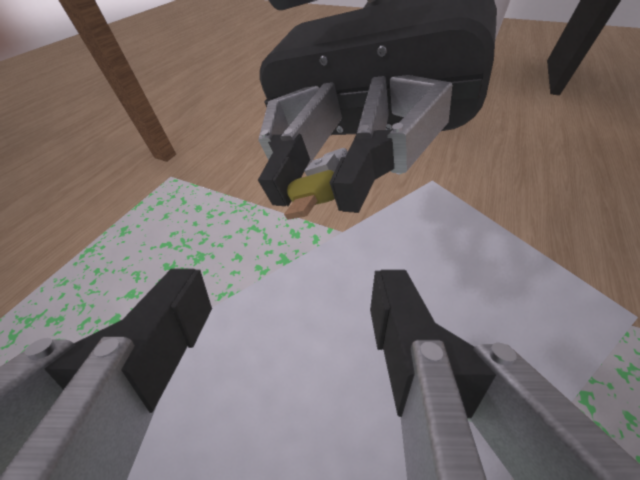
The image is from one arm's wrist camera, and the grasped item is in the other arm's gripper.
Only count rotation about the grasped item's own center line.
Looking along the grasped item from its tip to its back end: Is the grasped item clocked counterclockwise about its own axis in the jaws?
Yes
